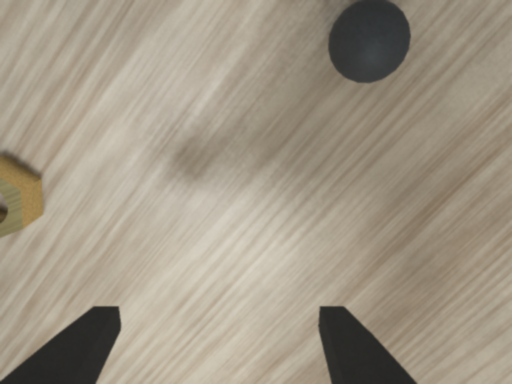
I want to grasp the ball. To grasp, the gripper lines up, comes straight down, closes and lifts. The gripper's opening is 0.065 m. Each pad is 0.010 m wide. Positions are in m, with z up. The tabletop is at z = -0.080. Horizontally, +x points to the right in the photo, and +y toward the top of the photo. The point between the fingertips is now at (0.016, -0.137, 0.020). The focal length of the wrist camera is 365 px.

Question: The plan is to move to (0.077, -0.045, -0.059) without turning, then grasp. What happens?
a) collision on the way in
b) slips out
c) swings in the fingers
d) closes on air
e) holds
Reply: e
